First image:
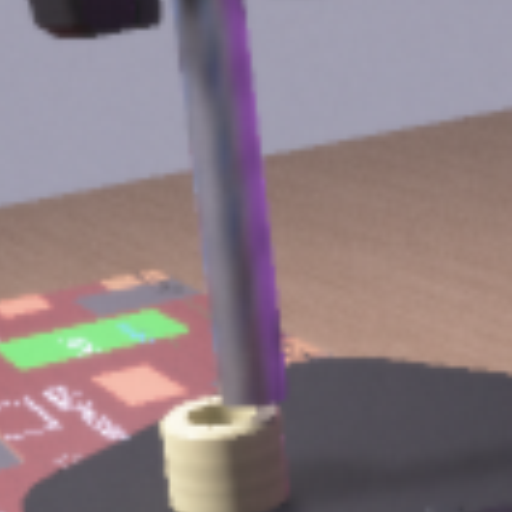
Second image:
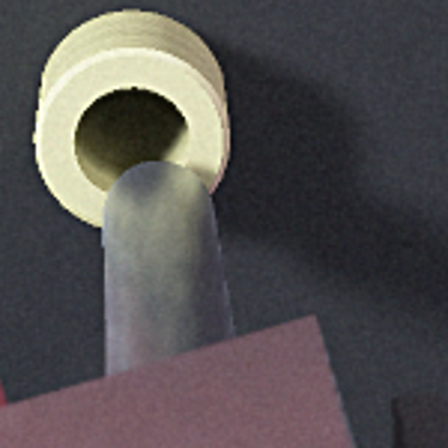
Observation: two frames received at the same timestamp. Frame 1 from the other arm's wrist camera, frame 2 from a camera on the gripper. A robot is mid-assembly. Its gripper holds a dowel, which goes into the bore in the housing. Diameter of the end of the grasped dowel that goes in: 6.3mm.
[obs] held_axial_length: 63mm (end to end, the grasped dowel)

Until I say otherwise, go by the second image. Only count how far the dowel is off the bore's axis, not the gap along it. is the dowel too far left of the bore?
no
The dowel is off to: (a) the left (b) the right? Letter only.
b
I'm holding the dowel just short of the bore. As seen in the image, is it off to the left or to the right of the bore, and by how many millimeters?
To the right, 1 mm
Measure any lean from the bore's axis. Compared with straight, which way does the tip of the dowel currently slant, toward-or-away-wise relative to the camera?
Away from the camera
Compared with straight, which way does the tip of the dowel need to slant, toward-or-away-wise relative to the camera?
Toward the camera
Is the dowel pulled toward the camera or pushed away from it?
pushed
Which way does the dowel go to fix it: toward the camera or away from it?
Toward the camera, 4 mm.
